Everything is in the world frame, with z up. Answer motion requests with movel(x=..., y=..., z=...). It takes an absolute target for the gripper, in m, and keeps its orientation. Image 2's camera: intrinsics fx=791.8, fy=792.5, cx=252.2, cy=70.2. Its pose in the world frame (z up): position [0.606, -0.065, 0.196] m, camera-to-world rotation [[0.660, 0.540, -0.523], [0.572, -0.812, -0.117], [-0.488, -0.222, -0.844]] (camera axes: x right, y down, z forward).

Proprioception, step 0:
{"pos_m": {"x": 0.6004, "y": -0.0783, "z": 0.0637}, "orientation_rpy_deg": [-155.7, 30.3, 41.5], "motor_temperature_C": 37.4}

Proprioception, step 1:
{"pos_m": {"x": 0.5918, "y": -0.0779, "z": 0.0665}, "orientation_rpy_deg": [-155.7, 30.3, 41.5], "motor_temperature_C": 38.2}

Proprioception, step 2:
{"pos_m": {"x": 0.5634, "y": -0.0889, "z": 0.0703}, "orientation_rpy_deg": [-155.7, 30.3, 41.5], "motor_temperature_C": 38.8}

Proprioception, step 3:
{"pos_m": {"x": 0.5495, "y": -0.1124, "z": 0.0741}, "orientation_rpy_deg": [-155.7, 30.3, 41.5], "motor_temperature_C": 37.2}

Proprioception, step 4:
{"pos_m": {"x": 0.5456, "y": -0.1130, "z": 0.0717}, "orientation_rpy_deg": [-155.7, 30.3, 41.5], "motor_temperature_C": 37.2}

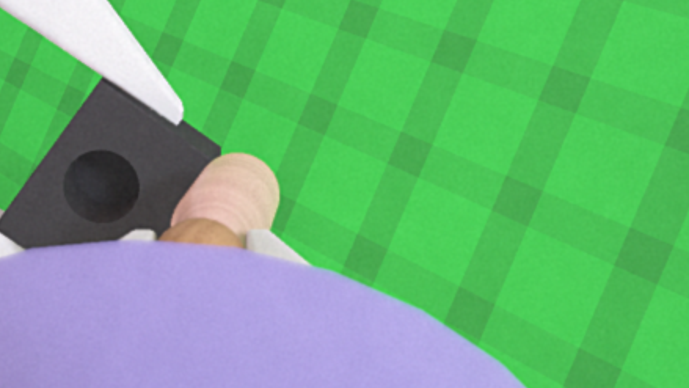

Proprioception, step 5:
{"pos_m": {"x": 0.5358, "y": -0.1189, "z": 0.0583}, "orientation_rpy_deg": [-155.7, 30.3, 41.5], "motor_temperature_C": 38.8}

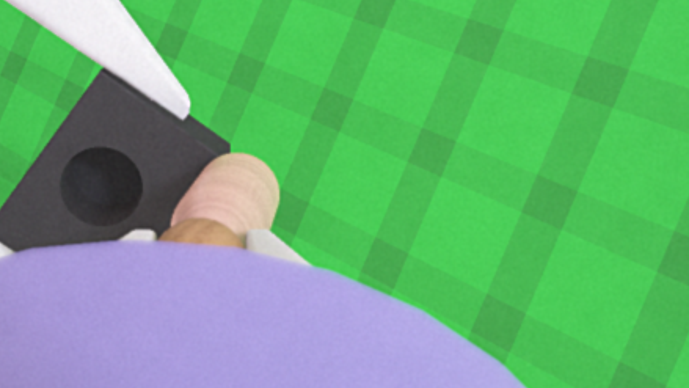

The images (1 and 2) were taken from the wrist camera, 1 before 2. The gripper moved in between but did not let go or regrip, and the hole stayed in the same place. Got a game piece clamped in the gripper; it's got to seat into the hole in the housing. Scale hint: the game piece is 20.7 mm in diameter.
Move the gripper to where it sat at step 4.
movel(x=0.5456, y=-0.1130, z=0.0717)
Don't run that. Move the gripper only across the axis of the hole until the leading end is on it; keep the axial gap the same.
movel(x=0.5131, y=-0.1384, z=0.0760)
